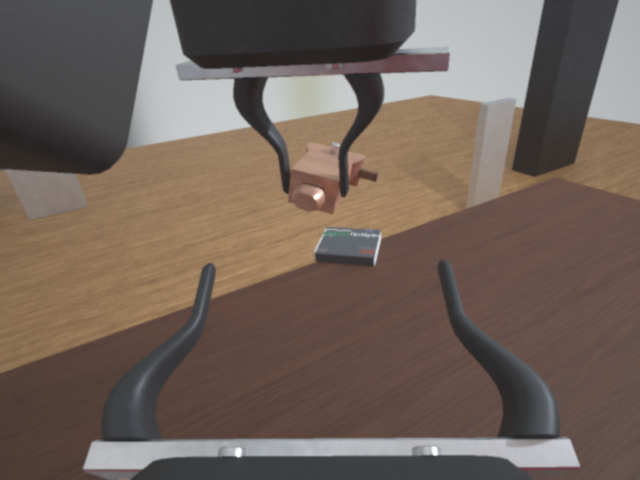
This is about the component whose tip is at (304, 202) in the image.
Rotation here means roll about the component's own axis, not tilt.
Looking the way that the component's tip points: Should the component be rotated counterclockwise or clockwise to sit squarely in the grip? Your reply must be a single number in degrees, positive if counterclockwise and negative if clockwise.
-13
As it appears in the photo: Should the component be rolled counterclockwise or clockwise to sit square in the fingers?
Counterclockwise
